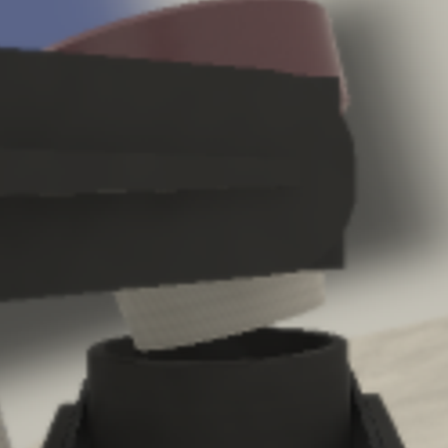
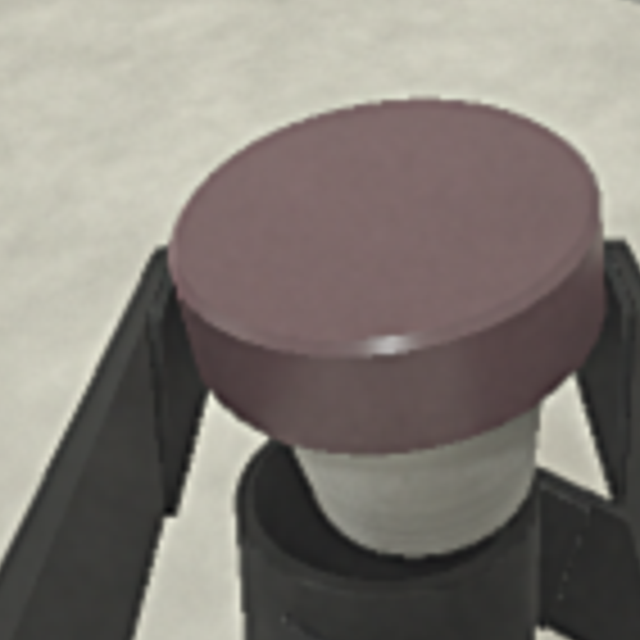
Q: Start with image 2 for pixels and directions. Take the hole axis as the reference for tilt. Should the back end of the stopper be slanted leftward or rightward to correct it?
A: It should be slanted rightward.
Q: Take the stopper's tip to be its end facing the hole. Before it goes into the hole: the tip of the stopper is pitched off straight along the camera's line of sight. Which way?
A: Away from the lens
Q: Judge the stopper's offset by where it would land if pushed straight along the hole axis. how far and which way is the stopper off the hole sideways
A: 4.5 mm right
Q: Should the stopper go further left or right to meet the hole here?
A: left
